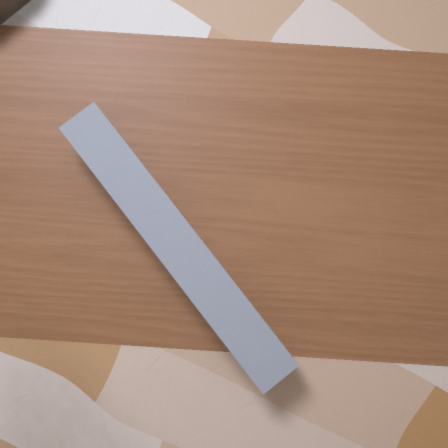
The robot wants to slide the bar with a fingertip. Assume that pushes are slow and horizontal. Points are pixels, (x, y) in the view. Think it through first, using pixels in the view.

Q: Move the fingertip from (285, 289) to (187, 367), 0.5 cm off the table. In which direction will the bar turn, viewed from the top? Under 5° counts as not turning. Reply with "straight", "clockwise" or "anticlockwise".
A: Center of mass: (178, 245)
Looking along the push, its line passes 7.3 cm left of the center of mass.
Pushing on the left turns it clockwise.
Answer: clockwise
